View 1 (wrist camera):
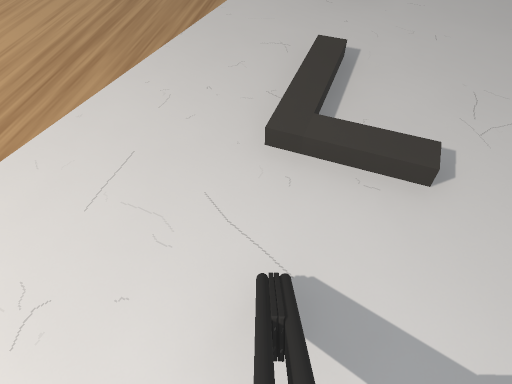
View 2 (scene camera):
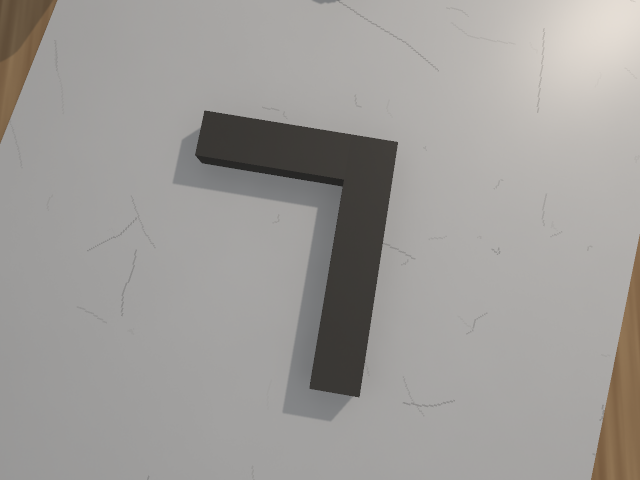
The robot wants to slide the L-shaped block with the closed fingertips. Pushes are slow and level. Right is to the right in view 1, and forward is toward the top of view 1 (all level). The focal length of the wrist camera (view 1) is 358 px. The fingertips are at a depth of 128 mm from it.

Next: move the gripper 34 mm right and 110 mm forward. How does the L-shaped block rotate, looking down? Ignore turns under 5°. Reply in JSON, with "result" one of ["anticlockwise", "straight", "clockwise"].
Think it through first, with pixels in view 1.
The push goes from (273, 289) to (329, 104).
In view 1, it goes mostly up.
The center of mass is at (330, 106).
The push's line passes through the center of mass.
Pushing up, through the center of mass, slides it with almost no turn.
Answer: {"result": "straight"}
